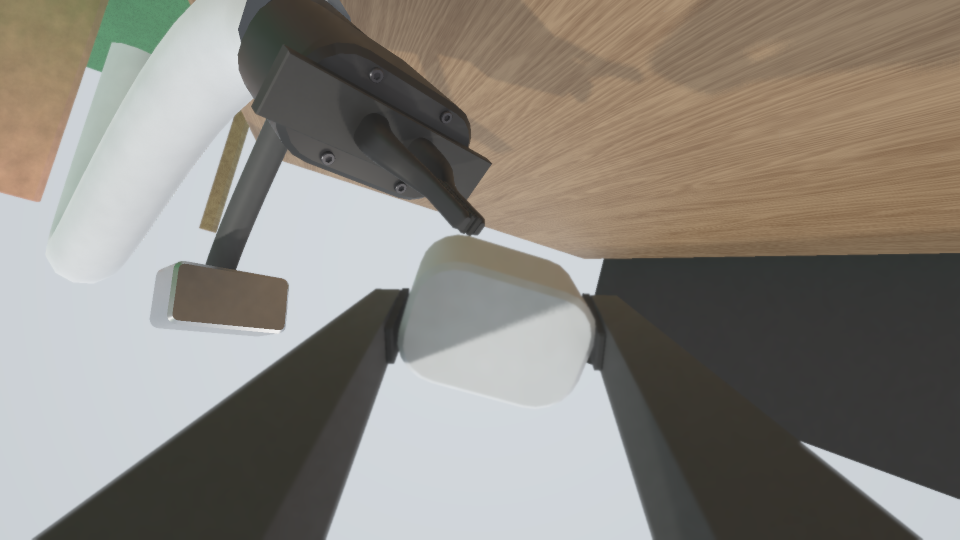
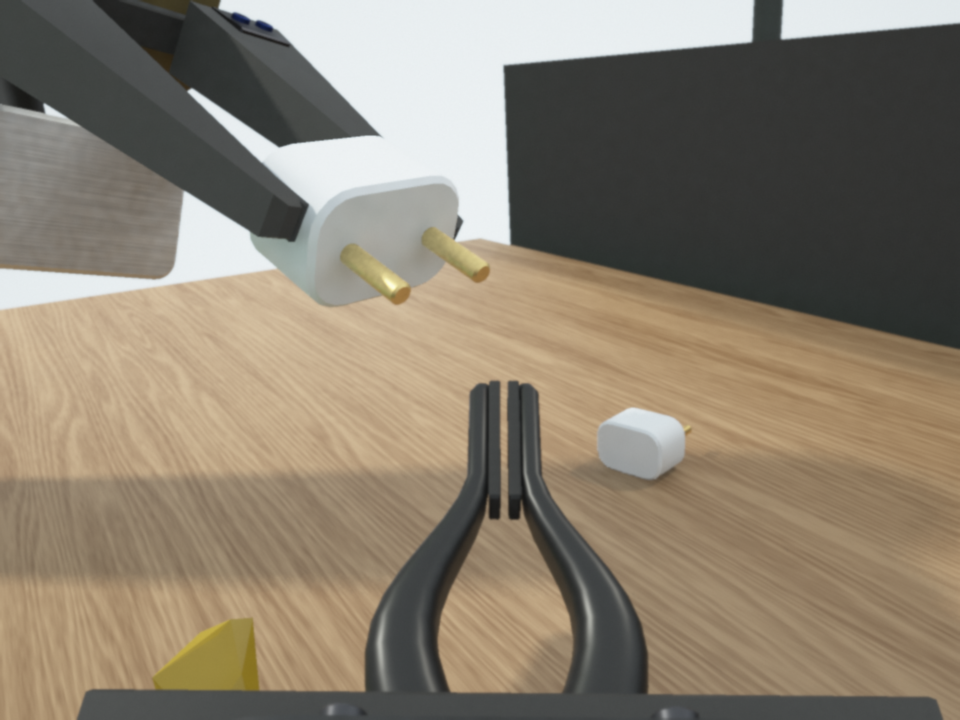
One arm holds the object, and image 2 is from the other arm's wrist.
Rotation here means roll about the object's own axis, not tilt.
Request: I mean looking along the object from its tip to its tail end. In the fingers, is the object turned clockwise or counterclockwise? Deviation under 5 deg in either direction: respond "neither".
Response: counterclockwise
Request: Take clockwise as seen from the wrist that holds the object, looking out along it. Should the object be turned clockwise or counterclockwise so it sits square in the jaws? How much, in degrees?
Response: 16 deg counterclockwise
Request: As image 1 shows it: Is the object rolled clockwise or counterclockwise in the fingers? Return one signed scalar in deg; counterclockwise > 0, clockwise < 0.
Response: -16
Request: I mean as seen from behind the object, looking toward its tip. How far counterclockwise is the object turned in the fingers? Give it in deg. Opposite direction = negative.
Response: -16
